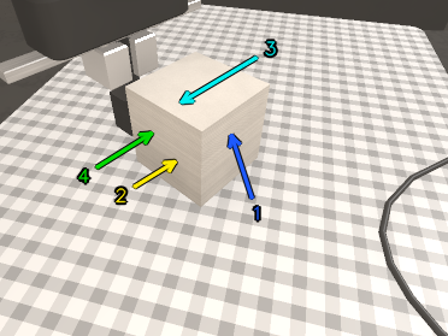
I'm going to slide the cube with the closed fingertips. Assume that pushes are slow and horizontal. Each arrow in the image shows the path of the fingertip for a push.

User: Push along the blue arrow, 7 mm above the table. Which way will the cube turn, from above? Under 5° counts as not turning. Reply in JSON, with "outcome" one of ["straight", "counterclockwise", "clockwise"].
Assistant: {"outcome": "counterclockwise"}

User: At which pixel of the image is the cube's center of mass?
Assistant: [198, 125]

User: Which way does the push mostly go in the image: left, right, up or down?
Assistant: up

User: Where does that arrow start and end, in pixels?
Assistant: From [251, 197] to [231, 136]
